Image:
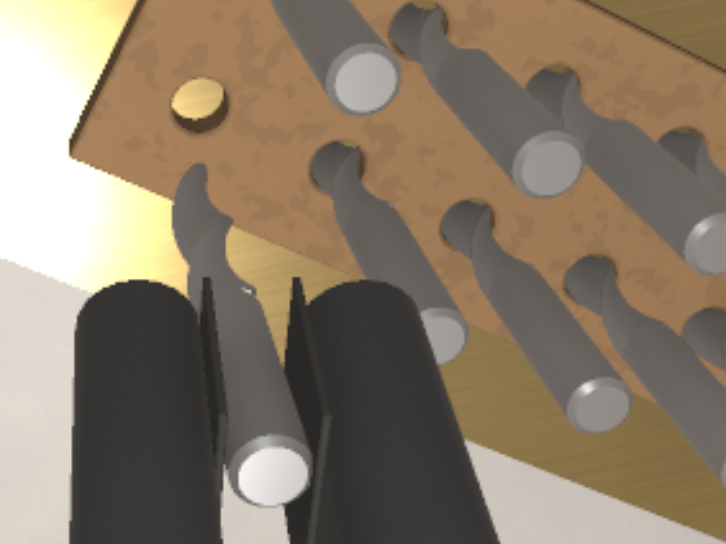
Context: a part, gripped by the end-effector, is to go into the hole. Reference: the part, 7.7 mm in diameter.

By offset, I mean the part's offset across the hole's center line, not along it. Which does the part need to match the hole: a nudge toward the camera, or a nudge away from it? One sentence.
It needs a nudge toward the camera.
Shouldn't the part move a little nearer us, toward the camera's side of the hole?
Yes
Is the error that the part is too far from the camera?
Yes
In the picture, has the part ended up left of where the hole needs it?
Yes
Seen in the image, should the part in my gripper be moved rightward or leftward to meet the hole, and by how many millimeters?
Rightward, 5 mm
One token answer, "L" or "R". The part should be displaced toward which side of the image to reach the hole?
R
